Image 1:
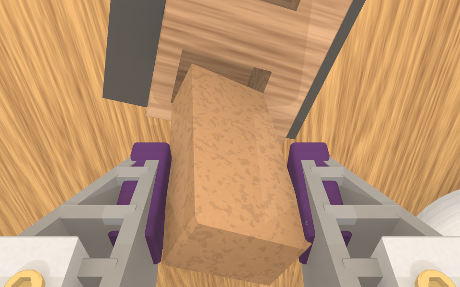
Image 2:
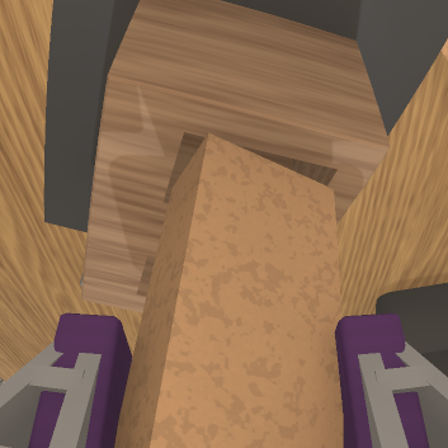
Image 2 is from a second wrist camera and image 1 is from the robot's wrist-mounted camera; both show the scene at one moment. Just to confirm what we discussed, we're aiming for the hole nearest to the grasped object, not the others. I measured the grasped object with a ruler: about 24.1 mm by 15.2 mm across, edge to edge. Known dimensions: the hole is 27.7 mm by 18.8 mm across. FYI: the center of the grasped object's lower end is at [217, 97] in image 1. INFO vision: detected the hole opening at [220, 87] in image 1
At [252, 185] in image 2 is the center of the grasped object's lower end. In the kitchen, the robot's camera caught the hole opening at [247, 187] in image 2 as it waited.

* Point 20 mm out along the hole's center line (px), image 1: [221, 124]
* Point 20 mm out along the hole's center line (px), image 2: [244, 281]
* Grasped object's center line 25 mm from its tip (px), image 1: [223, 147]
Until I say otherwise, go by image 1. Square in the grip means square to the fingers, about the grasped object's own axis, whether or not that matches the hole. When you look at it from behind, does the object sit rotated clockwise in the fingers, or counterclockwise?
clockwise
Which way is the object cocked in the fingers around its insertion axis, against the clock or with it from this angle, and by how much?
With the clock, 28°
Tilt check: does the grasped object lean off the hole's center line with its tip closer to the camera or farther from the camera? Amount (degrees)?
1° closer
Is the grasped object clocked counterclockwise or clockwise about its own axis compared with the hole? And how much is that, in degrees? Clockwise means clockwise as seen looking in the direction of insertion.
11° clockwise
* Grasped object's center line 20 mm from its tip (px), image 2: [243, 281]
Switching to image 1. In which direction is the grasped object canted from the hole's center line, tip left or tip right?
Left
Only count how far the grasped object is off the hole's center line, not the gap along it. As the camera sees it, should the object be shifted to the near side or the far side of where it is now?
the near side
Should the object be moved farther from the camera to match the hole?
No
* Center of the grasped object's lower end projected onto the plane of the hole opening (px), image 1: [217, 94]
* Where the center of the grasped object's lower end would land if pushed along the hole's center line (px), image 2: [252, 178]
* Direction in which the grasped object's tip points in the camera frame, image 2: [0.11, -0.66, 0.74]
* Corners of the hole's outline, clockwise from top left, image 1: [182, 48], [271, 71], [252, 120], [170, 102]
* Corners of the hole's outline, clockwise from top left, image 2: [184, 132], [337, 169], [297, 231], [162, 202]
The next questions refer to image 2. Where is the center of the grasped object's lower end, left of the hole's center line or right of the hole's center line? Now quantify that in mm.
0.9 mm right
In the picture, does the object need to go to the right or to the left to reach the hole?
It needs to go to the left.
